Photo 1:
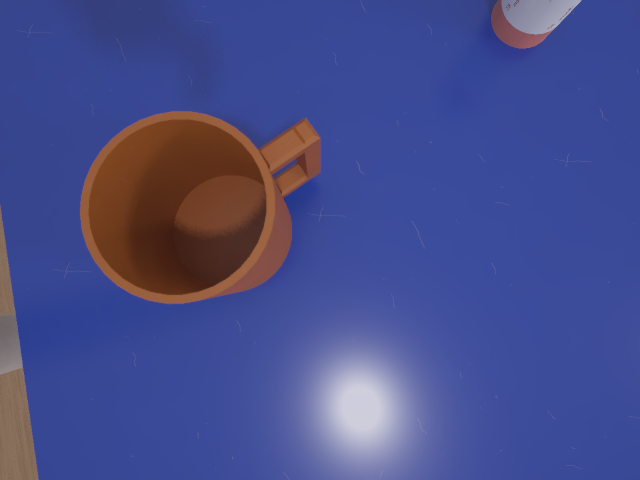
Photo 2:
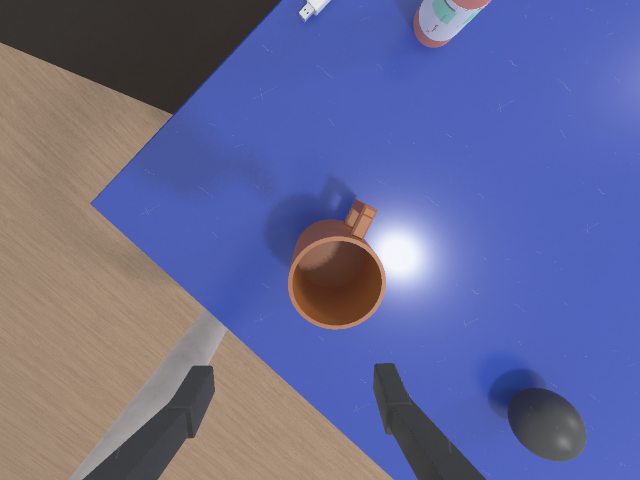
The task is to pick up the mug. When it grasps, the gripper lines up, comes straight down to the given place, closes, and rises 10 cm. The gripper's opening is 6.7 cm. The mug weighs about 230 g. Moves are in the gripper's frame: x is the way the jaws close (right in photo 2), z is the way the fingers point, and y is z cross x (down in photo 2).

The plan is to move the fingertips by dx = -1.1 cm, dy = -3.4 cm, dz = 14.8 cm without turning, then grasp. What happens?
A finger hits the mug on the way in.
